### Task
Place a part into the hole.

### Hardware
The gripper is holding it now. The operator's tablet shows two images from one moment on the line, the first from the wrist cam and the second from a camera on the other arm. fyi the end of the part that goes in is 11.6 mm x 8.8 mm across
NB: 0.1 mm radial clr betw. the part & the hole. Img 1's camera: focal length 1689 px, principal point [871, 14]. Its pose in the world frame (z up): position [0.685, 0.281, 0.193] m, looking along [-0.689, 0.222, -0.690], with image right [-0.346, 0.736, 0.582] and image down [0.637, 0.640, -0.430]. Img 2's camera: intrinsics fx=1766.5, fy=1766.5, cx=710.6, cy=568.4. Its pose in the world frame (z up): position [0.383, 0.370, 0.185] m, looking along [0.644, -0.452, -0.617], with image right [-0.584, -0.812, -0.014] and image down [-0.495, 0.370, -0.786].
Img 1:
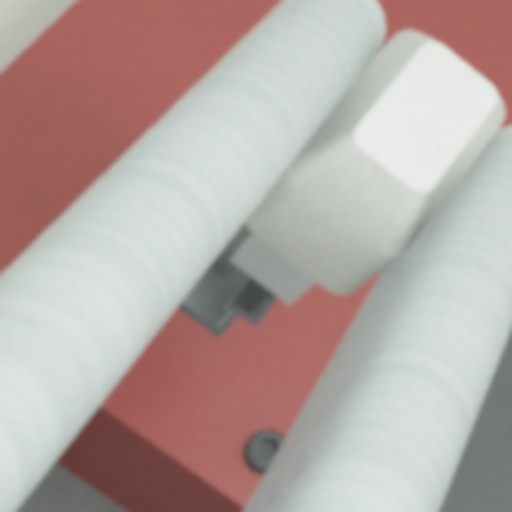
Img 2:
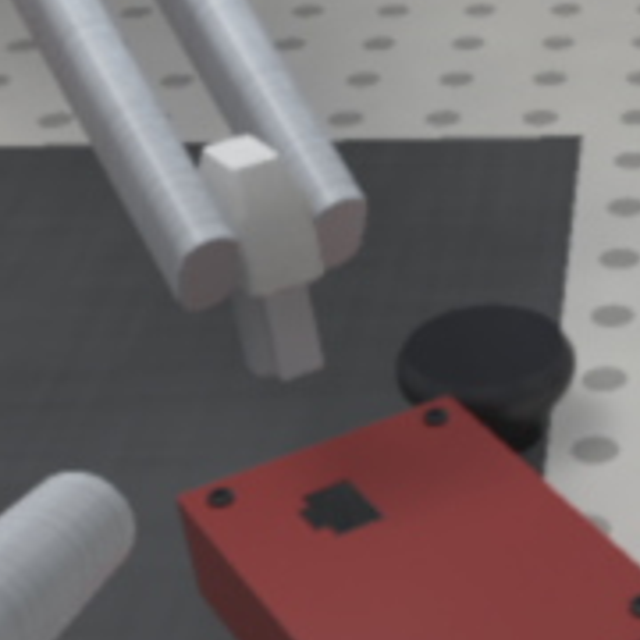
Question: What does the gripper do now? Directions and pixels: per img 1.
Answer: Swing the part's rear end 4° toward the top of the picture, pivoting on its bottom. Shift the part 6 mm toward the top of the picture. Then slide it straight in.
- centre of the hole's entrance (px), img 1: [225, 266]
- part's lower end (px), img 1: [297, 235]
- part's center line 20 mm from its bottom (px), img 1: [370, 168]
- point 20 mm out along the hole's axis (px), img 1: [291, 198]
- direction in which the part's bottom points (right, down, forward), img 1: [-0.56, 0.38, 0.74]
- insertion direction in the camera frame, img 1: [-0.58, 0.43, 0.69]
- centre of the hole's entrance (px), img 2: [341, 507]
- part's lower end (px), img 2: [288, 361]
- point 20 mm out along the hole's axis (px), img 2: [322, 400]
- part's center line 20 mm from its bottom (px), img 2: [260, 238]
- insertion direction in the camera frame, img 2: [0.01, 0.79, 0.62]
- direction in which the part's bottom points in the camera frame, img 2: [0.06, 0.82, 0.57]
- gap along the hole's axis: 25 mm
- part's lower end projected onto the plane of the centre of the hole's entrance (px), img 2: [313, 496]
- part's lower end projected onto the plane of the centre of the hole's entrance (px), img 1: [212, 319]
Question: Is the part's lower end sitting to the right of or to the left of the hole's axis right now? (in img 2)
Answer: left
